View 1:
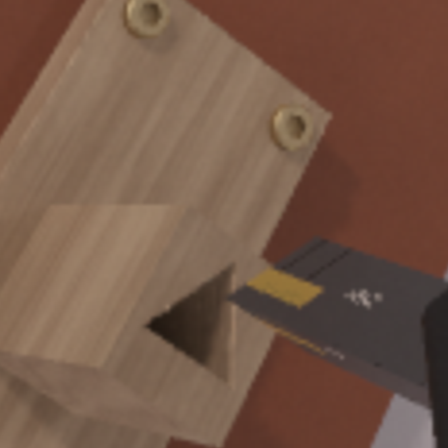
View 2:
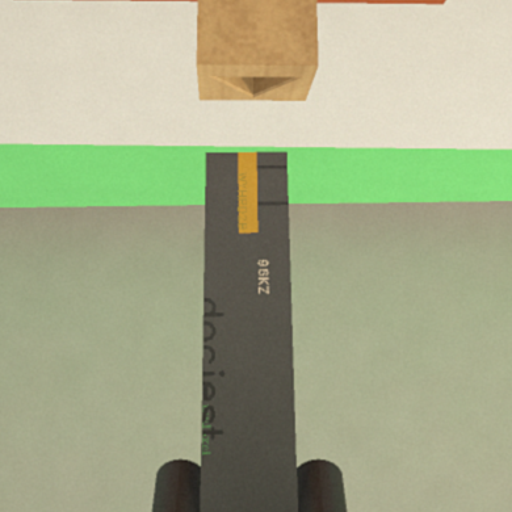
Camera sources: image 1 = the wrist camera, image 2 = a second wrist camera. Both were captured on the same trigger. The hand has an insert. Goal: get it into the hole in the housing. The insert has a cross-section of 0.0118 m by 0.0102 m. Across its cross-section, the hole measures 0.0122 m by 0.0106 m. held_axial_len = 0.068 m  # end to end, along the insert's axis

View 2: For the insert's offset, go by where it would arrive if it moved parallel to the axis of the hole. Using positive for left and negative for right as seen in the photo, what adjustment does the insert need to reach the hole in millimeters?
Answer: -1.3 mm

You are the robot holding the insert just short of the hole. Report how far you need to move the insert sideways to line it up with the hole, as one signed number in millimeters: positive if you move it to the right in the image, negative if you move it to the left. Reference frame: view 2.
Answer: +1.3 mm

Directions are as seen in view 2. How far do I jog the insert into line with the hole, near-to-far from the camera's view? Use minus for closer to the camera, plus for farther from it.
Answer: -4.5 mm

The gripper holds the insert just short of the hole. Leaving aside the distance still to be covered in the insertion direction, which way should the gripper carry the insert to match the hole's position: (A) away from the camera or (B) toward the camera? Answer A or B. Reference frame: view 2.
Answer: B

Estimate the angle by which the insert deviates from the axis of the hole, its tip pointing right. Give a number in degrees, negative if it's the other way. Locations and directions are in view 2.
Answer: 0

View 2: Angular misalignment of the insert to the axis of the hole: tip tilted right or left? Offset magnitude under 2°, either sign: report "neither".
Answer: neither

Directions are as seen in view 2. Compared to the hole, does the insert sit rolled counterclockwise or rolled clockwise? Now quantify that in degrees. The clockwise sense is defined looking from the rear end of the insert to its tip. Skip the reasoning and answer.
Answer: Counterclockwise, 2°

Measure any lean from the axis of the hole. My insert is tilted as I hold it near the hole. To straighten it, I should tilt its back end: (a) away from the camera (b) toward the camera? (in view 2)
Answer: a

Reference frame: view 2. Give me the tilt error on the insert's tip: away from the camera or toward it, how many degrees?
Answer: Away from the camera, 9°
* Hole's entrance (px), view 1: (204, 325)
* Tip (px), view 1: (283, 295)
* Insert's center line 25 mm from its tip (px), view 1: (412, 348)
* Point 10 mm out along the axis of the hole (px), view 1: (253, 330)
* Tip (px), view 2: (246, 160)
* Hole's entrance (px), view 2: (254, 84)
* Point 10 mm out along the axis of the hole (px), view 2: (255, 151)
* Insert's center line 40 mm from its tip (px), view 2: (248, 458)
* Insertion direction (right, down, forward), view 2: [0.00, -0.95, 0.31]
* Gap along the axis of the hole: 10.4 mm
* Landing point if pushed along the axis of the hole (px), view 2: (246, 92)
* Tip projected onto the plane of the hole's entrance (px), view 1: (231, 291)
